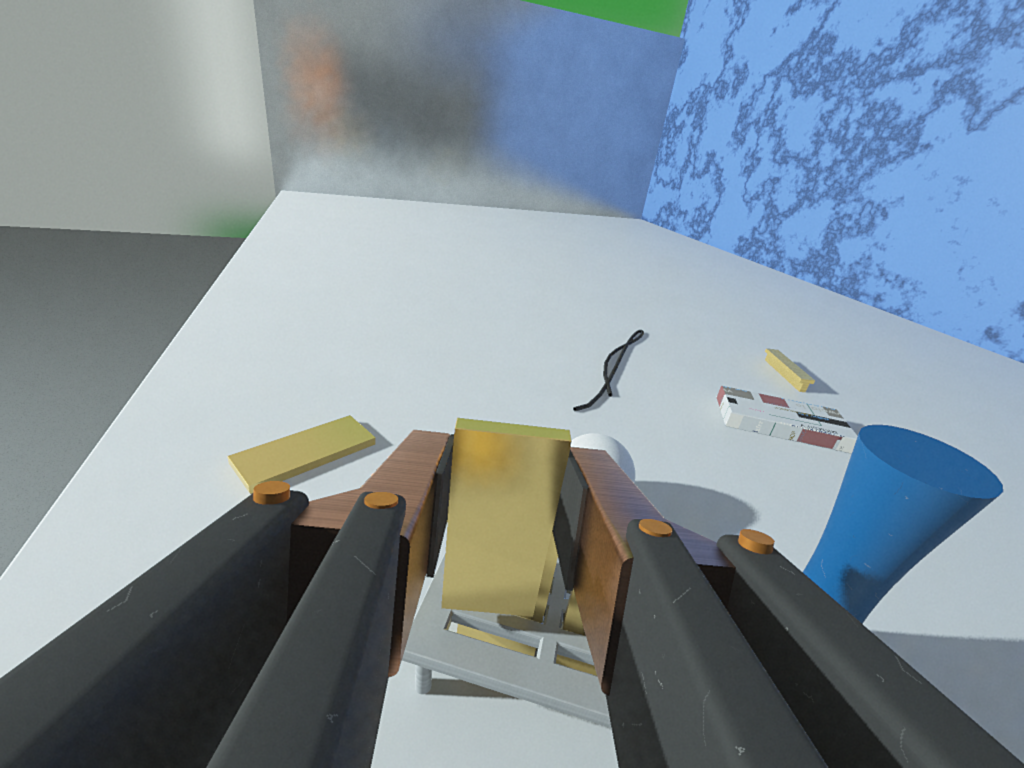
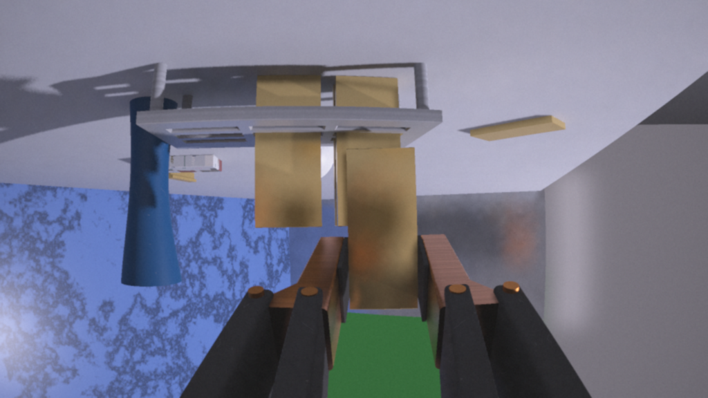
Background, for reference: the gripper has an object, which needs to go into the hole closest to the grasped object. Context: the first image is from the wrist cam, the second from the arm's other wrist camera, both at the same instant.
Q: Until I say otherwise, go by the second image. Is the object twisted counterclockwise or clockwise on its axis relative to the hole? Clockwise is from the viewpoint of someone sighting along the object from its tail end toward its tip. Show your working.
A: Across its tip, its midline runs from (346, 149) to (414, 148)
Matched to the hole, that would run from (347, 148) to (412, 149)
So it's rolled about 13° counterclockwise
Answer: Counterclockwise
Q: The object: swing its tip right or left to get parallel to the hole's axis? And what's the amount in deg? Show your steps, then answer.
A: Tip at (380, 148)
50 mm back along its center line: (383, 279)
If it were straight, that would be at (383, 279)
The difference has a component of 0.0 px left
At about 2.61 px/mm, that's 0.0 / 2.61 = 0.0 mm
Its tail end leans asin(0.0 / 50) = 0° that way
Answer: 0°
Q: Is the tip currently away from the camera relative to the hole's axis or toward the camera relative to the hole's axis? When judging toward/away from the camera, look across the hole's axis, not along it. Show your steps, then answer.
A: The second image: tip at (380, 148), hole at (372, 128)
The first image: tip at (487, 605), hole at (493, 633)
Let g be the gap along the axis, d the offset away from the second image's camera, and s the offset to the right in the second image
s ≈ 2.7 mm
In the second image it looks 7.9 mm out along the axis: 0.97 g + 0.23 d = 7.9
In the first image it looks 6.5 mm out along the axis: 0.55 g + 0.83 d - 0.08 s = 6.5
Solving: g = 7.4 mm, d = 3.2 mm
Answer: Away
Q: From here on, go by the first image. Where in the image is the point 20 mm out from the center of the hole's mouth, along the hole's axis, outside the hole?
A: (501, 587)
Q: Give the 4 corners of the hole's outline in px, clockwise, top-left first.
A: (452, 611), (540, 638), (537, 656), (446, 628)
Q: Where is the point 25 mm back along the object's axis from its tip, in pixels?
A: (496, 544)
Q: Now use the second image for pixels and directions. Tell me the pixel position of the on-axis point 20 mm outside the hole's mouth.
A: (374, 180)
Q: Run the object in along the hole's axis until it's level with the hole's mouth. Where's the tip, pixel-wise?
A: (379, 130)
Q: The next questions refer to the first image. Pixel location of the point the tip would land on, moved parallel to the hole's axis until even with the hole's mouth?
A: (485, 622)
